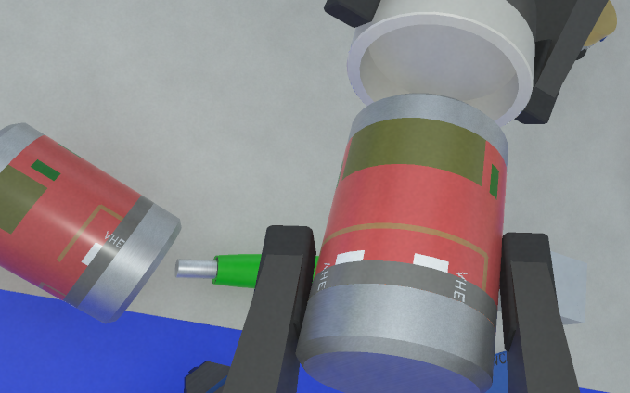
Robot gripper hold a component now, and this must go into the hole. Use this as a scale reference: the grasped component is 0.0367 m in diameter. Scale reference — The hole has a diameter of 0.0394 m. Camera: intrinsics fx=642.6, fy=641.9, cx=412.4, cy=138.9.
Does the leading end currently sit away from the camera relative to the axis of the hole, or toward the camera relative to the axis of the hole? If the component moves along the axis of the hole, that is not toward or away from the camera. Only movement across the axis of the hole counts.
Away
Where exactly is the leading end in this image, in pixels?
(429, 138)
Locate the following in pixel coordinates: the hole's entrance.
(437, 82)
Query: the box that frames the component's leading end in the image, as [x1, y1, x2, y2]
[361, 93, 499, 176]
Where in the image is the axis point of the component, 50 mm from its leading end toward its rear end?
(396, 350)
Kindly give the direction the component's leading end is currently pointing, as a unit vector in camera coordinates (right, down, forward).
[0.14, -0.80, 0.58]
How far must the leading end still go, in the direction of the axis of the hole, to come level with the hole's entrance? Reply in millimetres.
16.1 mm
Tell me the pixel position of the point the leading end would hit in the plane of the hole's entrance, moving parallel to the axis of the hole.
(438, 86)
